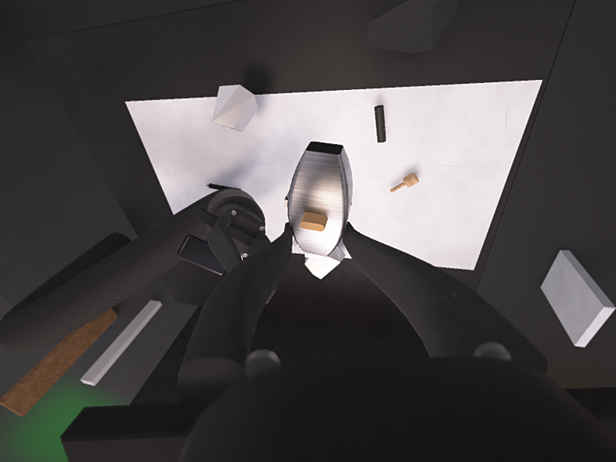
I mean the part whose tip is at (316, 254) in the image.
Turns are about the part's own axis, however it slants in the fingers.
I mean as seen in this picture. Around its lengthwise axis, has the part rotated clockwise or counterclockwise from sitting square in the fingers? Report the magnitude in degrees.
Clockwise, 16 degrees
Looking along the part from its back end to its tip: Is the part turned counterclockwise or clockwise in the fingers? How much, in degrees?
Clockwise, 16 degrees
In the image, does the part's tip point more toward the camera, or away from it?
Away
